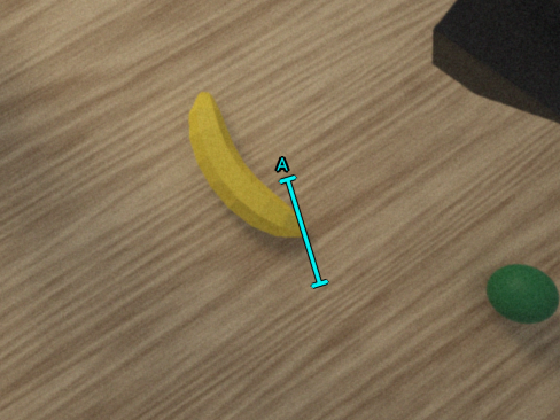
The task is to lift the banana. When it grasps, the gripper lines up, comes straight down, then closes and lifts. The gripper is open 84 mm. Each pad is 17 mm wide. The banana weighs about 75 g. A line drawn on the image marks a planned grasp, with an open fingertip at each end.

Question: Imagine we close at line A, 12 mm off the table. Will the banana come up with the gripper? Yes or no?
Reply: No
